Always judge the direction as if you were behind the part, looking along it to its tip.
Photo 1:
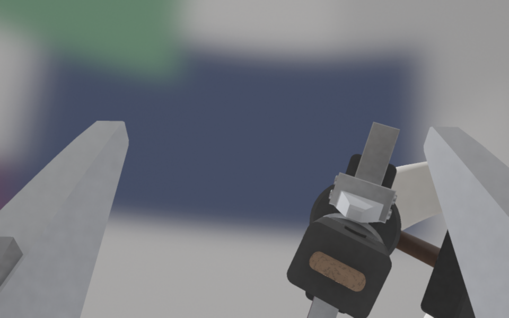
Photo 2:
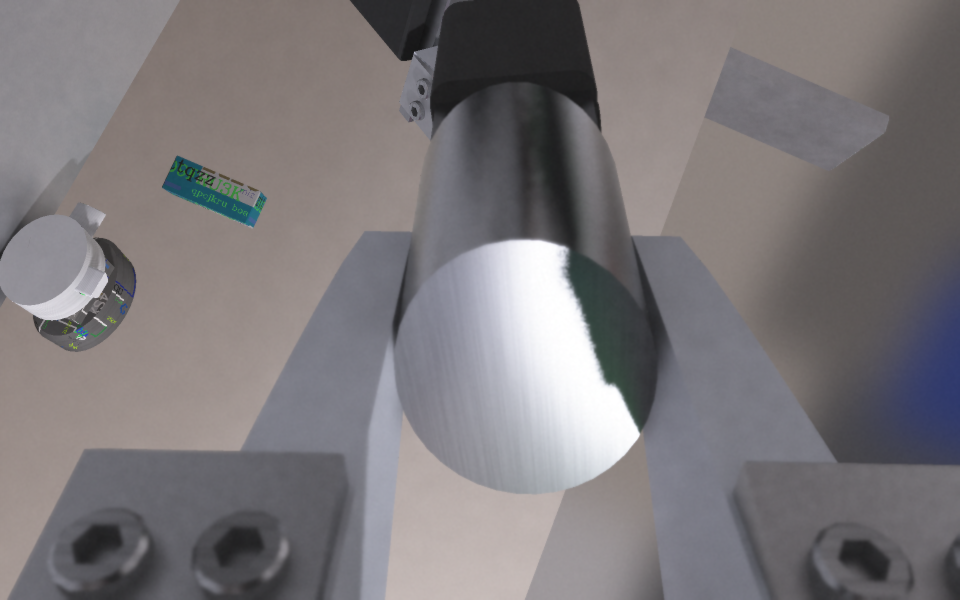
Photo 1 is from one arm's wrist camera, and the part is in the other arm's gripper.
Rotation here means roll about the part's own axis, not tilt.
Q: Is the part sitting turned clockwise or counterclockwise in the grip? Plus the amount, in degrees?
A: 6.4° counterclockwise
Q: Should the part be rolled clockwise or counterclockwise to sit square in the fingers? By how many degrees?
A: 6.4° clockwise
